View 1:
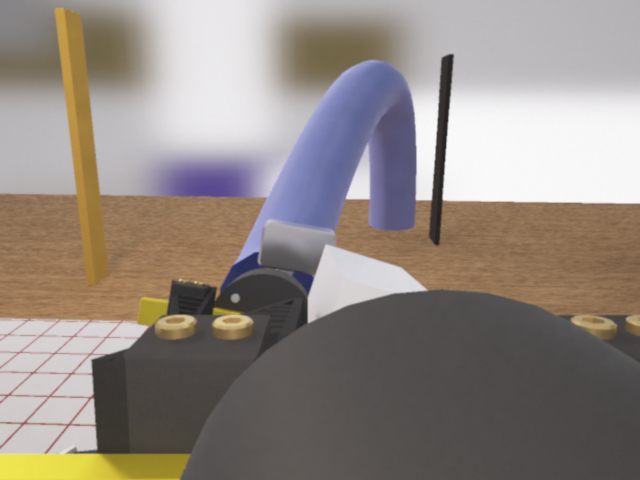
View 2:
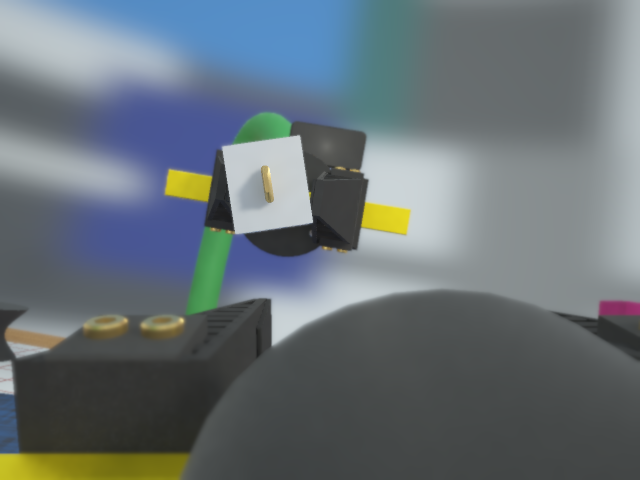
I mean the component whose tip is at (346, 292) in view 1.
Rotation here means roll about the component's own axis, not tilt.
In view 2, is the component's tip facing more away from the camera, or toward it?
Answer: Toward
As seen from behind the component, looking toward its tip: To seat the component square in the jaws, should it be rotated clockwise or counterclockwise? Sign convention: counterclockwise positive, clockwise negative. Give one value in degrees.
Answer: 18
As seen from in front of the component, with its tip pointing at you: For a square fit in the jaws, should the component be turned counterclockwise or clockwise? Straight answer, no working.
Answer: Clockwise
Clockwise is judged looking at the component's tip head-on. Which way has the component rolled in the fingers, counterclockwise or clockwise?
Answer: Counterclockwise
